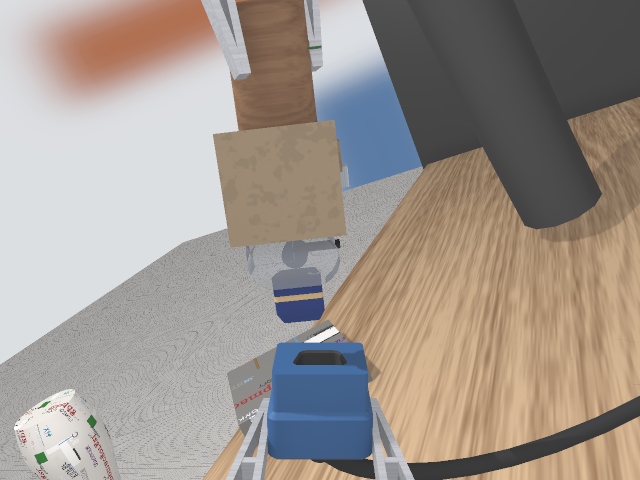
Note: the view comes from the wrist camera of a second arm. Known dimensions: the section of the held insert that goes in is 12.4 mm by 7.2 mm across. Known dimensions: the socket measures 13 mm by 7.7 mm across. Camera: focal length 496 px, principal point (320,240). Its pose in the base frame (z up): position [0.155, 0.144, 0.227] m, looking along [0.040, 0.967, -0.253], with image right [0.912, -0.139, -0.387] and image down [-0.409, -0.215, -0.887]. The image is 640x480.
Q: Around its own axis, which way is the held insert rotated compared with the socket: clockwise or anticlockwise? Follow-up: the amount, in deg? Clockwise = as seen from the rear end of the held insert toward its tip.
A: clockwise, 1°
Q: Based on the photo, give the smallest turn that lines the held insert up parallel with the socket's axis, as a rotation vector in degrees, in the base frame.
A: [1, 6, 0]
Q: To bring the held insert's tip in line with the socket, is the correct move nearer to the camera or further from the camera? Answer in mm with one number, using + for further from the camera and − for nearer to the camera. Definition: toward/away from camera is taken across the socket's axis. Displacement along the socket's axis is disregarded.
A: +0.2
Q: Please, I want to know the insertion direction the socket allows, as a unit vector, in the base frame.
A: [-0.39, 0.00, -0.92]
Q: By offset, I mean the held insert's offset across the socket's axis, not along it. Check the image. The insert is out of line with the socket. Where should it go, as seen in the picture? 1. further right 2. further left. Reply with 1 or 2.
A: 1
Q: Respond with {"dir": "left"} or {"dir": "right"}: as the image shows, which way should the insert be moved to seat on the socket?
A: {"dir": "right"}
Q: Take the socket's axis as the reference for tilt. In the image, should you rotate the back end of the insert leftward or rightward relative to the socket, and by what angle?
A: Rightward, 6°
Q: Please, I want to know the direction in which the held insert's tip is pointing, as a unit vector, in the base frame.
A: [-0.28, -0.02, -0.96]
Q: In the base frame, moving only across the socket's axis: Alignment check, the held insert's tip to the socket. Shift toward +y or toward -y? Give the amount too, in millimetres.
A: -y, 0.4 mm
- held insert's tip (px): (302,317)
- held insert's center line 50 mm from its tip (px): (277,123)
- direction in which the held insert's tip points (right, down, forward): [0.11, 0.97, 0.22]
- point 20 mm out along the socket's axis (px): (320,286)
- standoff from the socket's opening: 11.4 mm
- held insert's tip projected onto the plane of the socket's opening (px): (302,357)
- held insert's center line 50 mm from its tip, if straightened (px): (300,122)
